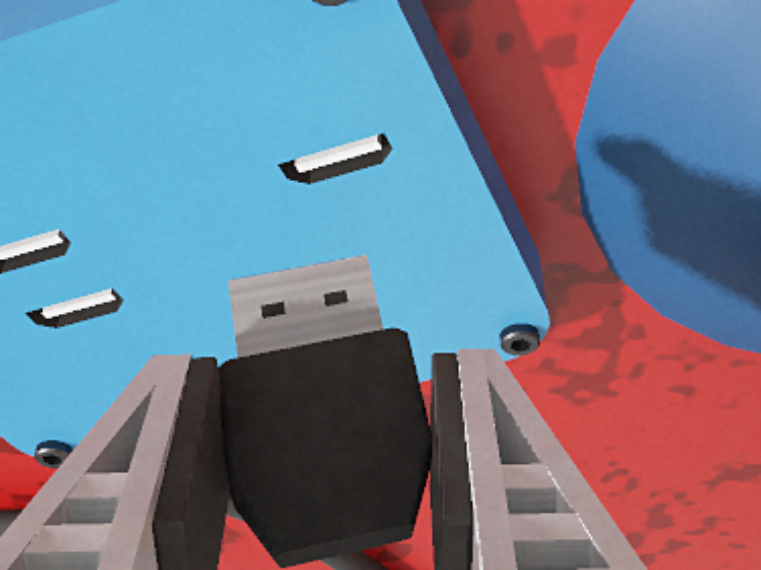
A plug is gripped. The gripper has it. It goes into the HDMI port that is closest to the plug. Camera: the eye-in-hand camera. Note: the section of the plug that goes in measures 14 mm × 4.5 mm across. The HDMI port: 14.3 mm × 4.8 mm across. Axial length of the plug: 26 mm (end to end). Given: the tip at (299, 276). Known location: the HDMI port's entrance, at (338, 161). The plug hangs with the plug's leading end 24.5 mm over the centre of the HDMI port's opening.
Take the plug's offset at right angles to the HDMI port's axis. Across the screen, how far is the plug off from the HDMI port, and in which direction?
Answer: 3.7 mm to the left

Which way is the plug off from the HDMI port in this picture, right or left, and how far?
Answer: Left, 3.7 mm

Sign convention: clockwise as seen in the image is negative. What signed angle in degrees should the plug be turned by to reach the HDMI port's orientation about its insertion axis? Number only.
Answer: 21

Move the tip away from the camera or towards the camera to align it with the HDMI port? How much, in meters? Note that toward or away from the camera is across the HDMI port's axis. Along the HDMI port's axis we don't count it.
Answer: 0.0080 m away

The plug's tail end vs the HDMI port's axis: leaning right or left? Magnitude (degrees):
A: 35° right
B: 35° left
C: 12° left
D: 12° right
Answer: D

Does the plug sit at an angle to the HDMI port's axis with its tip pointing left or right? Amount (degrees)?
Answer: 12° left

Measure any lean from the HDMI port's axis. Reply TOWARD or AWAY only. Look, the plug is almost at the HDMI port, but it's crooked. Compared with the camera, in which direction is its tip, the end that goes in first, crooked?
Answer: TOWARD

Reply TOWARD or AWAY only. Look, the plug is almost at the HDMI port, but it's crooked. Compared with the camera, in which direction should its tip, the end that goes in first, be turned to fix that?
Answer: AWAY
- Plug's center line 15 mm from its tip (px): (323, 418)
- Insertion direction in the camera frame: [-0.03, -0.64, 0.77]
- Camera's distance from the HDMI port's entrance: 13.2 cm
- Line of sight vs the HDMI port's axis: 45°
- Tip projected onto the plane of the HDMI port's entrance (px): (310, 113)
